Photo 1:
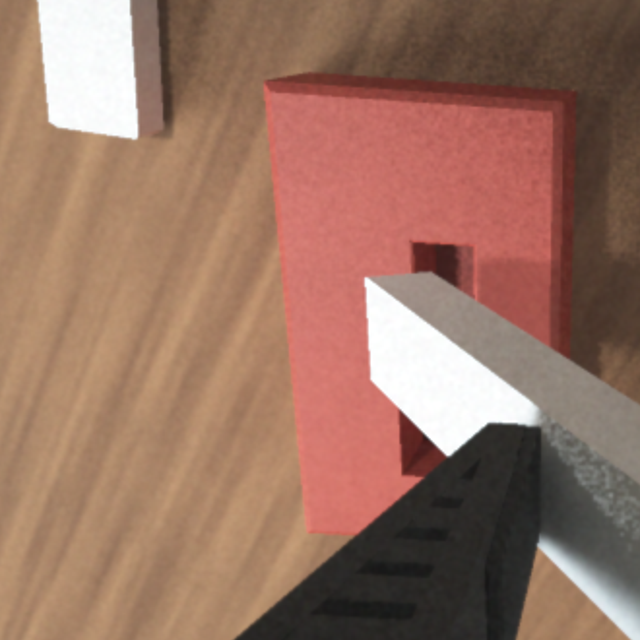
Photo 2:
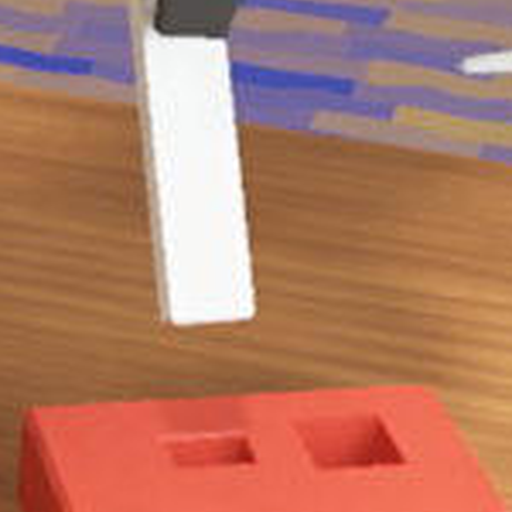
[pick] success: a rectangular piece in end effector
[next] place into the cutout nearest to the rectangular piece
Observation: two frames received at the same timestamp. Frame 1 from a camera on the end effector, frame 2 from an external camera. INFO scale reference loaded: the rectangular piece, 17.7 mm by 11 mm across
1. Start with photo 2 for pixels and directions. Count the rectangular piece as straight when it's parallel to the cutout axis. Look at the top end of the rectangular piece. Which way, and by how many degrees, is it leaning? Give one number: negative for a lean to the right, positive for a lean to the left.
+11°
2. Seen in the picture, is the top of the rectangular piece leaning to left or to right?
left
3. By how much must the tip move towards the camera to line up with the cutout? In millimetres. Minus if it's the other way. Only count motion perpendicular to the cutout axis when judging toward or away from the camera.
-1.0
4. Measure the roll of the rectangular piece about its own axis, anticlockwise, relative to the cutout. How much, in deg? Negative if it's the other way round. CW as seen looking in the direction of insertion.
0
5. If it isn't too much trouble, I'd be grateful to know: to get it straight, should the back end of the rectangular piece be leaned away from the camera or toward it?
Toward
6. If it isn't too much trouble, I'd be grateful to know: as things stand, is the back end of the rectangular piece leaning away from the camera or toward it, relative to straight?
Away
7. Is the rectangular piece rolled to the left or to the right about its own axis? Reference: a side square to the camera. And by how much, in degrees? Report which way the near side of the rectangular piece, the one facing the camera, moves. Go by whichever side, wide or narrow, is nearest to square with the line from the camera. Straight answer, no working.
16° right
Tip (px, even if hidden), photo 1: (399, 324)
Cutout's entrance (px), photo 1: (444, 290)
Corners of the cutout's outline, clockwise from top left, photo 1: (412, 242), (473, 246), (474, 336), (416, 332)
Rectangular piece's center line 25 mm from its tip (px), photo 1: (454, 369)
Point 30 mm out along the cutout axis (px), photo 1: (405, 336)
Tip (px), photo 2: (206, 321)
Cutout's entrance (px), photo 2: (209, 449)
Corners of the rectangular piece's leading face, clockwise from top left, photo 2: (166, 324), (177, 322), (247, 317), (236, 319)
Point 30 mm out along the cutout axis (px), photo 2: (221, 336)
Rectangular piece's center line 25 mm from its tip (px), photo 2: (195, 208)
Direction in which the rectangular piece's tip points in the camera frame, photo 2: [0.08, 0.99, -0.12]
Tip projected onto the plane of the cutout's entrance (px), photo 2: (194, 450)
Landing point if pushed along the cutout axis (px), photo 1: (444, 273)
